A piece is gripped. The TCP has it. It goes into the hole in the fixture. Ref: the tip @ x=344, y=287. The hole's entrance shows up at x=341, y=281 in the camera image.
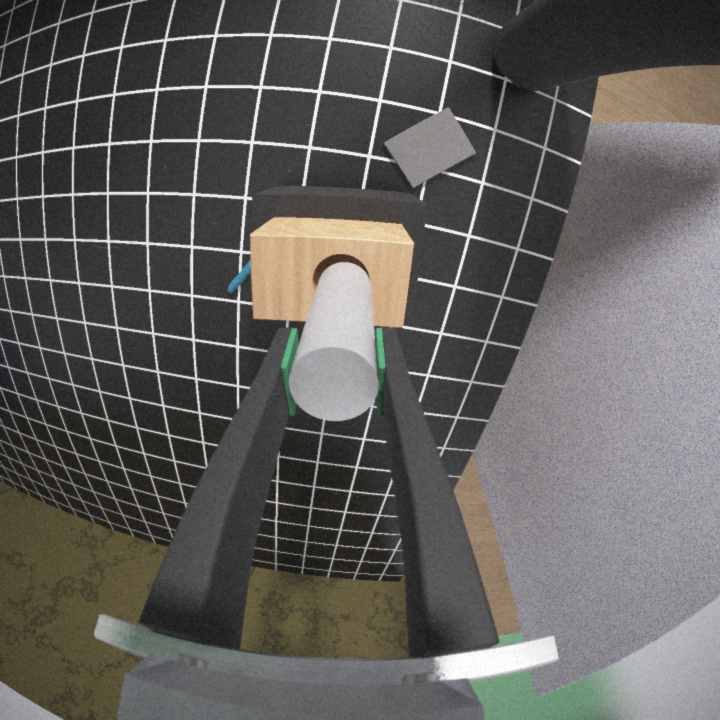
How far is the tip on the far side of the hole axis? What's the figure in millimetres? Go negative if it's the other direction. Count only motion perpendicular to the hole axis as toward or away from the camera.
0.4
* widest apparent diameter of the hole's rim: 57 px
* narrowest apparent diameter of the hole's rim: 54 px
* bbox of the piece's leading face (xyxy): [318, 262, 370, 311]
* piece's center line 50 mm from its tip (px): x=339, y=326
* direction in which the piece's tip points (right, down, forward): [0.00, -0.51, 0.86]
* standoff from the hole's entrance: 8.4 mm
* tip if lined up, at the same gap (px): x=340, y=286
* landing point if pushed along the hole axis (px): x=344, y=282
